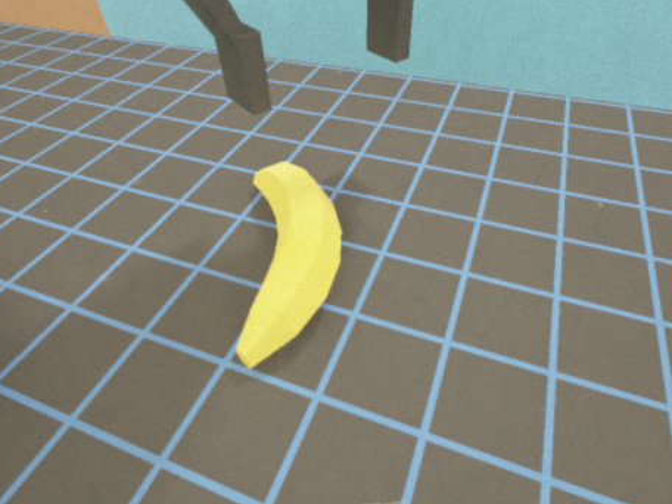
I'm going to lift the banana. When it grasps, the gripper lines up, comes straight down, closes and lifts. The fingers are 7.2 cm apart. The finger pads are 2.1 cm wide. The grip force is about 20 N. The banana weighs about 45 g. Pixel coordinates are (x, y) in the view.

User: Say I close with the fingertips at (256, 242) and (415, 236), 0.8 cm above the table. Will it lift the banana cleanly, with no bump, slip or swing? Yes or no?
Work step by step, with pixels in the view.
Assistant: Way in: clear.
The fingers overlap it by 1.6 cm from their tips.
Width at the pads: 2.9 cm
Once gripped, the pads press on it head-on.
Weight: about 45 g
Center of mass: (296, 236), 0.6 cm horizontally from the middle of where it's gripped
The pads can hold that.
Answer: Yes
